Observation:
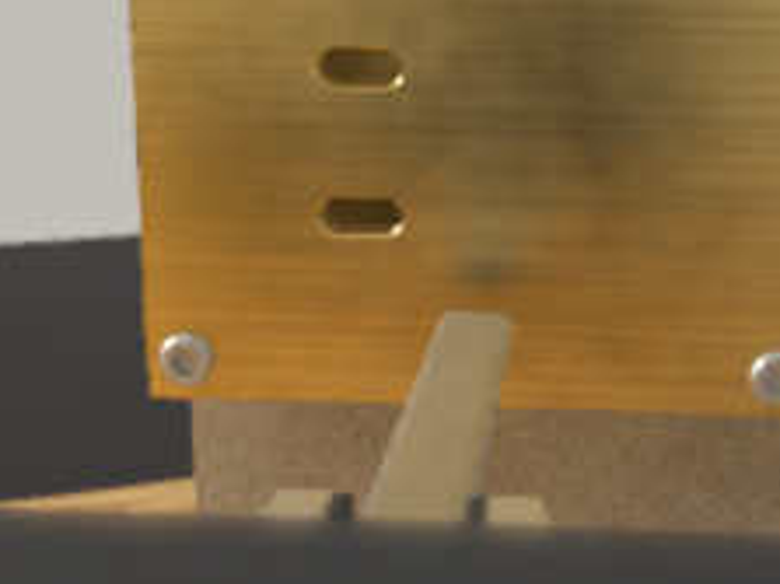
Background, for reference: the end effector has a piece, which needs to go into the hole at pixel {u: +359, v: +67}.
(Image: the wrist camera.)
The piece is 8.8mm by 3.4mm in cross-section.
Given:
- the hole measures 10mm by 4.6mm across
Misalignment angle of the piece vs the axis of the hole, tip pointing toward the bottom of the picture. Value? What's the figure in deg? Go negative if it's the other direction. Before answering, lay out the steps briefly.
Tip at [476, 325]
50 mm back along its center line: [435, 459]
If it were straight, that would be at [443, 469]
The difference has a component of 9.7 px toward the top of the picture
At about 10.76 px/mm, that's 9.7 / 10.76 = 0.9 mm
Its back end leans asin(0.9 / 50) = 1° that way, so its tip points toward the bottom of the picture
So: +1
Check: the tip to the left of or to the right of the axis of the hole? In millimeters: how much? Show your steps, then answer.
Tip at [476, 325], hole at [359, 67]
Gap along the axis ≈ 11.2 mm
Pushed straight in, it lands at [481, 303]
Its miss has a component of 120.2 px right
Scale that way ≈ 8.14 px/mm
Offset = 120.2 / 8.14 = 14.8 mm
So: 14.8 mm right
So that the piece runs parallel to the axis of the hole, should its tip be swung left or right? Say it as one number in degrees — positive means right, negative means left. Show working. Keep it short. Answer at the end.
Tip at [476, 325]
50 mm back along its center line: [435, 459]
If it were straight, that would be at [443, 469]
The difference has a component of 8.4 px left
At about 11.39 px/mm, that's 8.4 / 11.39 = 0.7 mm
Its back end leans asin(0.7 / 50) = 1° that way, so its tip points right
So: -1
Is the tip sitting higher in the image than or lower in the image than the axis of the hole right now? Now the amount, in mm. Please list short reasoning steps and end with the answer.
Tip at [476, 325], hole at [359, 67]
Gap along the axis ≈ 11.2 mm
Pushed straight in, it lands at [481, 303]
Its miss has a component of 234.1 px toward the bottom of the picture
Scale that way ≈ 8.14 px/mm
Offset = 234.1 / 8.14 = 28.8 mm
So: 28.8 mm lower
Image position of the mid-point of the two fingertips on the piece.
[410, 563]
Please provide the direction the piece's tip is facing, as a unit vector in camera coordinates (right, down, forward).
[0.08, -0.29, 0.96]
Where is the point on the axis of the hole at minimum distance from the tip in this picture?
[346, 77]
